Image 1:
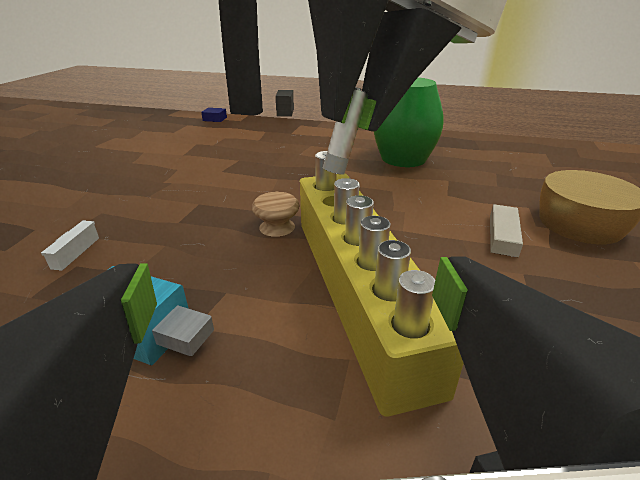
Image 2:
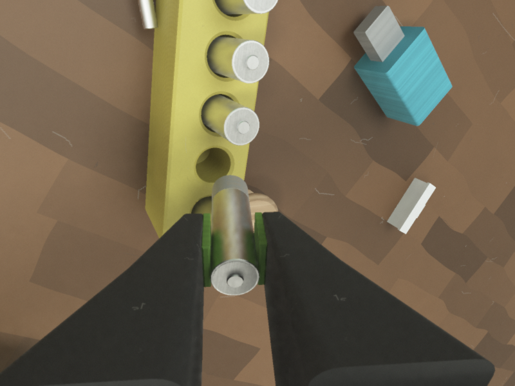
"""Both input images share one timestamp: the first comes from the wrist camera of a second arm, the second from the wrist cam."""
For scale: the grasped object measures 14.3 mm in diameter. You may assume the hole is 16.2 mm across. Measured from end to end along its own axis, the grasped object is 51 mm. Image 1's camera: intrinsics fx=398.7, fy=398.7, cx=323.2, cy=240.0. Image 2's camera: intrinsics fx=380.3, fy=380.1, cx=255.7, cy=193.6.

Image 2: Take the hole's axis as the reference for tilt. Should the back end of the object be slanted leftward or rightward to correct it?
It should be slanted rightward.

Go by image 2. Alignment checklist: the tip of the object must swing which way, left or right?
left

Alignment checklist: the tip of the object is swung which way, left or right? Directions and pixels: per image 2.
right

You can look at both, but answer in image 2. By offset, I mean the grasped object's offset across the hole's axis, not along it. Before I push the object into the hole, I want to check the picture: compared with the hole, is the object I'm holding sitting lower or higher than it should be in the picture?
lower

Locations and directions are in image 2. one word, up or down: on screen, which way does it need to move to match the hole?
up

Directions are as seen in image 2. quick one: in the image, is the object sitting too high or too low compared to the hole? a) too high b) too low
b

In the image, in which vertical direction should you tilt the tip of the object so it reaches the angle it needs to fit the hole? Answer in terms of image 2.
Down
